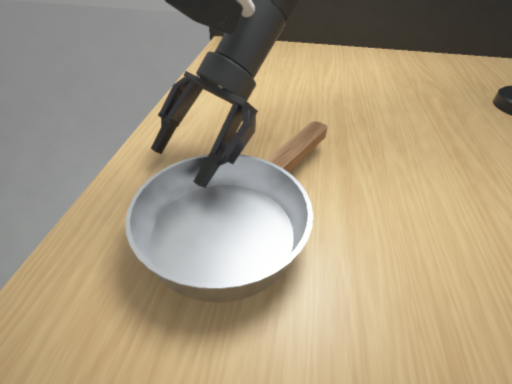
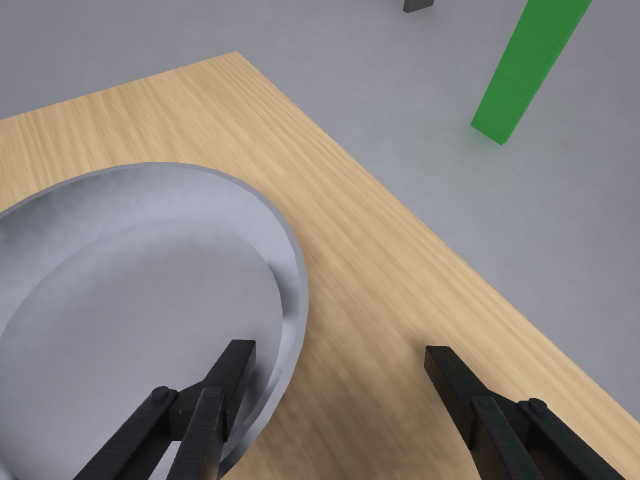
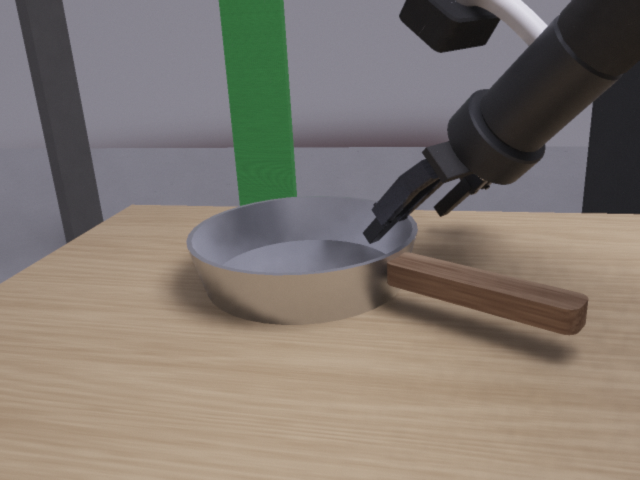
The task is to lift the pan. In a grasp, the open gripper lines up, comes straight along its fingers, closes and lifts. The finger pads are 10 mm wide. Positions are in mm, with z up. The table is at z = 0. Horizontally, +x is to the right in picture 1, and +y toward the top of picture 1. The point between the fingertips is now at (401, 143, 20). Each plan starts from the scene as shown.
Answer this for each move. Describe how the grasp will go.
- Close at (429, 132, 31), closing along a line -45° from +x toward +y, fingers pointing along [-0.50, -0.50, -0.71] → It swings in the fingers, since they grip too far from its center of mass.
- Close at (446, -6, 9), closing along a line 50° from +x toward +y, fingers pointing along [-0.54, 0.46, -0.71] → A finger hits the pan on the way in.
